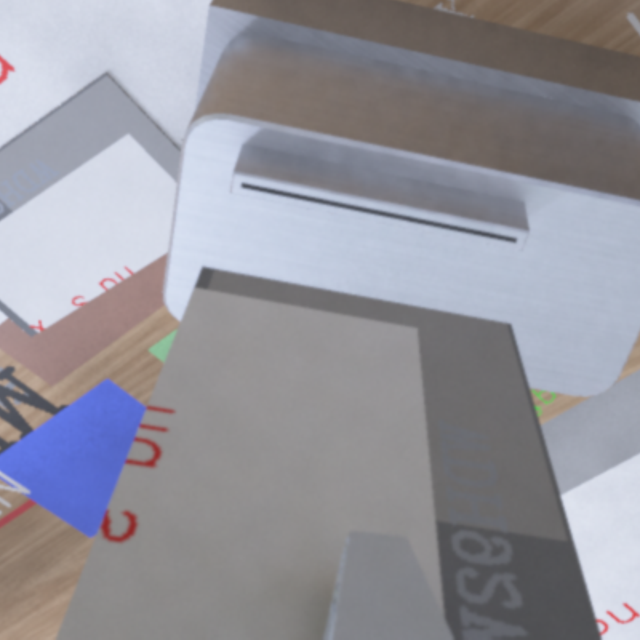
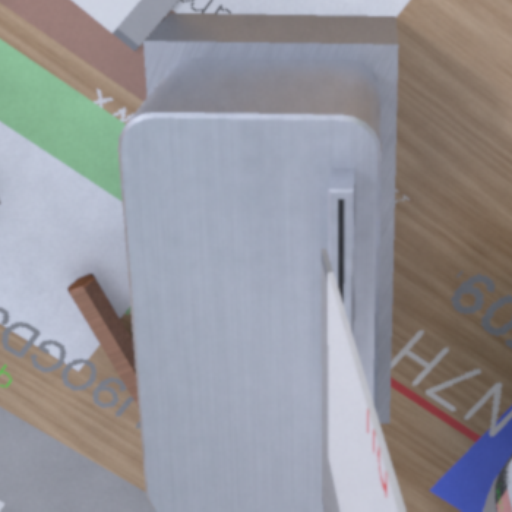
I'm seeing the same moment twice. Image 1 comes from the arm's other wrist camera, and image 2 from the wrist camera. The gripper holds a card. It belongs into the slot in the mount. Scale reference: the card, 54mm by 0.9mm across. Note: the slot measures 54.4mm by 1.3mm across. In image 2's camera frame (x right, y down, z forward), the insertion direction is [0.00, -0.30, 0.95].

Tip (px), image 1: (359, 297)
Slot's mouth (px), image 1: (381, 213)
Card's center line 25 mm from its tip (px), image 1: (357, 376)
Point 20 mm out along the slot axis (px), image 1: (376, 277)
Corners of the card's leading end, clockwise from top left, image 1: (210, 267), (503, 321), (502, 326), (209, 271)
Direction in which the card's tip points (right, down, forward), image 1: [-0.06, -0.32, 0.94]
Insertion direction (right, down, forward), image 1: [-0.01, -0.51, 0.86]
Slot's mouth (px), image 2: (340, 317)
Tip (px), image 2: (323, 380)
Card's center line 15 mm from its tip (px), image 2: (337, 438)
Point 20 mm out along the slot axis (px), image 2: (336, 379)
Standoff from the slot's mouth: 23.6 mm
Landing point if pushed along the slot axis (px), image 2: (330, 307)
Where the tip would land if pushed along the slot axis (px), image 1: (367, 220)
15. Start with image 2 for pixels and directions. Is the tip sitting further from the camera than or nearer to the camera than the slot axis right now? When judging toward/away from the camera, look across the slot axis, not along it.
Nearer
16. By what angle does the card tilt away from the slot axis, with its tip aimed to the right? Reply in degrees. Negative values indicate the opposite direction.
-12
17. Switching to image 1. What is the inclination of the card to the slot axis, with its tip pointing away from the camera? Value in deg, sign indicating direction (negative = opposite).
12
